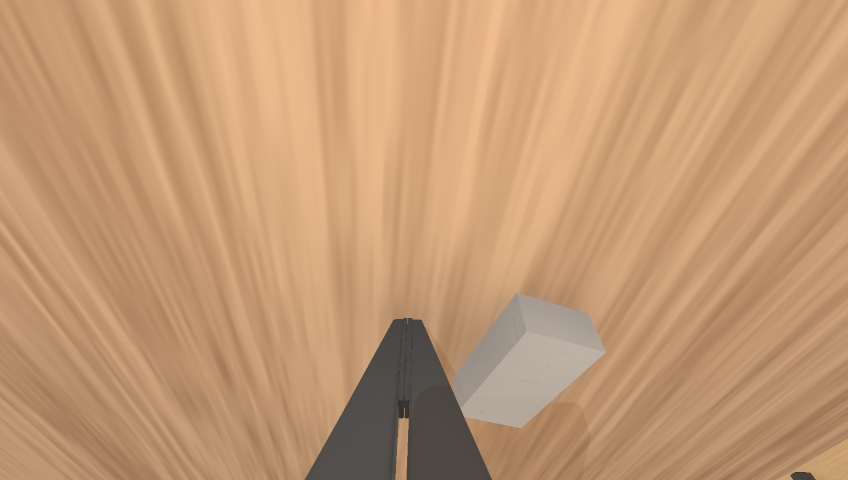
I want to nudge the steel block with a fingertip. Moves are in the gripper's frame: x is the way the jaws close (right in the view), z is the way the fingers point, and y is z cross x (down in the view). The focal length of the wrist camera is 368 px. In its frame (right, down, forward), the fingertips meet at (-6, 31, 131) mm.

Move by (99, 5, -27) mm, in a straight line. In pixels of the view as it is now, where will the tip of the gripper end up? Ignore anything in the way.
(723, 413)

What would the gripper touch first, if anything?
The steel block
